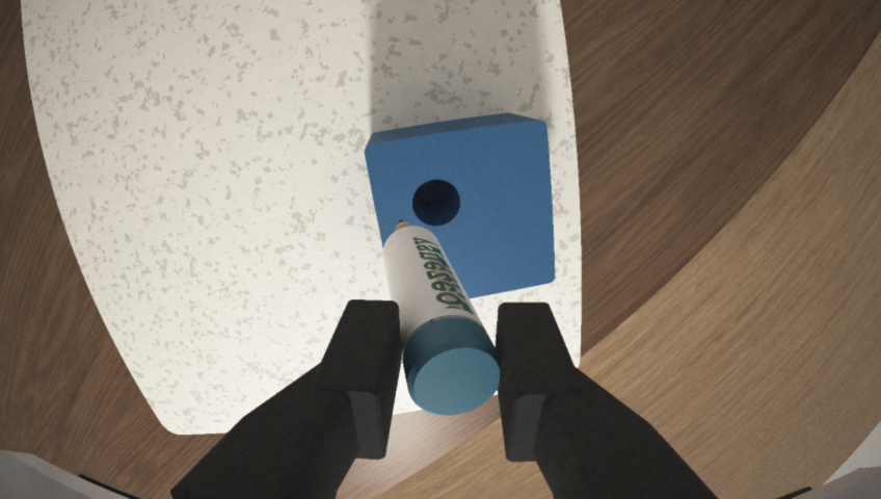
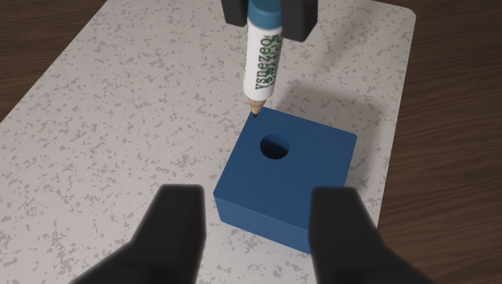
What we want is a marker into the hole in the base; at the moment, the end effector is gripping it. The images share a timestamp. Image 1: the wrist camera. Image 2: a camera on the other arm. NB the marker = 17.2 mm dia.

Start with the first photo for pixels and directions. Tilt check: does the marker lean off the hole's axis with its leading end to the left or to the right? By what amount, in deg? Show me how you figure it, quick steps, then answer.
Leading end at (401, 222)
50 mm back along its center line: (422, 283)
If it were straight, that would be at (406, 283)
The difference has a component of 15.0 px to the right
At about 3.97 px/mm, that's 15.0 / 3.97 = 3.8 mm
Its rear end leans asin(3.8 / 50) = 4° that way, so its leading end points to the left
So: 4 deg left

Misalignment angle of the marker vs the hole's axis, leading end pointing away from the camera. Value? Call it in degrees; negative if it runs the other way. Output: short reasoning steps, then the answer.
If it were straight, the marker would be seen about 18° from end-on
It's seen about 19° from end-on
Its rear end leans 19 - 18 = 1° further from the camera, so its leading end points nearer to the camera
So: -1

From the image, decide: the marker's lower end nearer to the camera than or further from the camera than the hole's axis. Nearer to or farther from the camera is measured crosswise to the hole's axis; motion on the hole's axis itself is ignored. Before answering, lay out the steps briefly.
The first photo: leading end at (401, 222), hole at (436, 203)
The second photo: leading end at (254, 116), hole at (274, 146)
Let g be the gap along the axis, d the offset away from the first photo's camera, and s the offset to the right in the first photo
s ≈ -15.1 mm
In the first photo it looks 1.5 mm out along the axis: 0.28 g + 0.95 d + 0.14 s = 1.5
In the second photo it looks 17.2 mm out along the axis: 0.5 g - 0.85 d - 0.15 s = 17.2
Solving: g = 24.2 mm, d = -3.3 mm
So: Nearer

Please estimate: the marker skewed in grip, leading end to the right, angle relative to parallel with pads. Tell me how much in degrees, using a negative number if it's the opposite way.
-12

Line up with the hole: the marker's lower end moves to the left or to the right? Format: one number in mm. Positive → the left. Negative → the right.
-15.1

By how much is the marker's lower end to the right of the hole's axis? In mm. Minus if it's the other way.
-15.1
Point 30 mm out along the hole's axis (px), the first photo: (445, 225)
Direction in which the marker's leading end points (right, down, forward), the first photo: [-0.19, -0.37, 0.91]
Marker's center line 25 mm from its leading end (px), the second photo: (257, 93)
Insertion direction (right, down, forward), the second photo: [0.01, 0.51, 0.86]
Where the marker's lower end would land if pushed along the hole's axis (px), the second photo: (254, 136)
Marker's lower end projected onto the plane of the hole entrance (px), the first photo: (399, 204)

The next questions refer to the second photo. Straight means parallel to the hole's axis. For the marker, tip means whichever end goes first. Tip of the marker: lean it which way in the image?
Right

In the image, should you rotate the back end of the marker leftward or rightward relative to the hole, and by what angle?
Leftward, 4°
